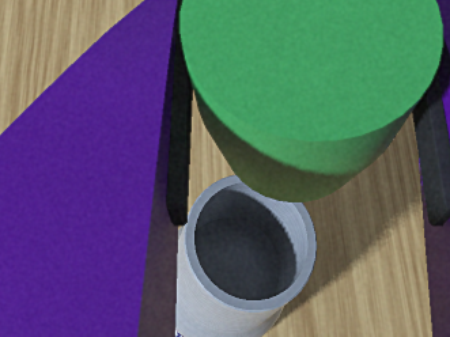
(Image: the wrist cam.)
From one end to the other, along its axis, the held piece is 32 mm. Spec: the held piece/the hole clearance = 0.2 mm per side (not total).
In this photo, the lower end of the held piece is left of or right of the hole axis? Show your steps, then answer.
Lower end at [292, 130], hole at [251, 238]
Gap along the axis ≈ 72.2 mm
Pushed straight in, it lands at [221, 248]
Its miss has a component of 30.5 px left
Scale that way ≈ 4.07 px/mm
Offset = 30.5 / 4.07 = 7.5 mm
So: left
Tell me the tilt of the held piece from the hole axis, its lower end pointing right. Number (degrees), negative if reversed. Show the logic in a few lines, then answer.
Lower end at [292, 130]
30 mm back along its center line: [309, 26]
If it were straight, that would be at [353, 28]
The difference has a component of 43.8 px left
At about 8.39 px/mm, that's 43.8 / 8.39 = 5.2 mm
Its tail end leans asin(5.2 / 30) = 10° that way, so its lower end points right
So: 10
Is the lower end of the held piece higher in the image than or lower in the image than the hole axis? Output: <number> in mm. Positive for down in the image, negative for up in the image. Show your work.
Lower end at [292, 130], hole at [251, 238]
Gap along the axis ≈ 72.2 mm
Pushed straight in, it lands at [221, 248]
Its miss has a component of 11.1 px down in the image
Scale that way ≈ 4.23 px/mm
Offset = 11.1 / 4.23 = 2.6 mm
So: 2.6
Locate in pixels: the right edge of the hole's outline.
[307, 241]
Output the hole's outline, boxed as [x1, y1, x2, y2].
[194, 182, 307, 300]
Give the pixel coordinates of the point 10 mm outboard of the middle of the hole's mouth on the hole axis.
[259, 227]
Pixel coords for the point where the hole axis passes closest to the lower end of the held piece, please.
[338, 118]
